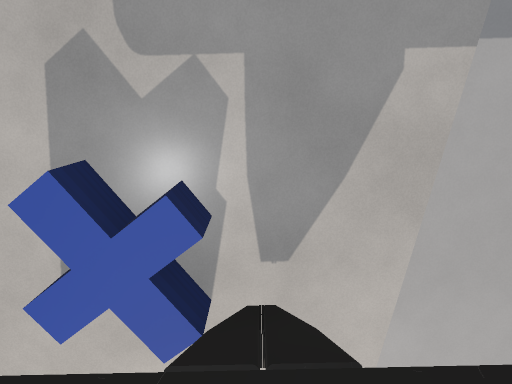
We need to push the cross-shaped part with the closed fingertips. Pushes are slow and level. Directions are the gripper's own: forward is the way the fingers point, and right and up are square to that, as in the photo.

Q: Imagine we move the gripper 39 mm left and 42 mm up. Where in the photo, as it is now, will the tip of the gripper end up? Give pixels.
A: (158, 229)

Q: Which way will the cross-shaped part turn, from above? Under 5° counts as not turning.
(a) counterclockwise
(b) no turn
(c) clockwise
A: a

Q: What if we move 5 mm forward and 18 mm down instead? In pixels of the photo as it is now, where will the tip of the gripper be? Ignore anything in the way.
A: (262, 351)

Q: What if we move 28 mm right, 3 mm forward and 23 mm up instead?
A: (329, 267)

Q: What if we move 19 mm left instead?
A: (215, 323)
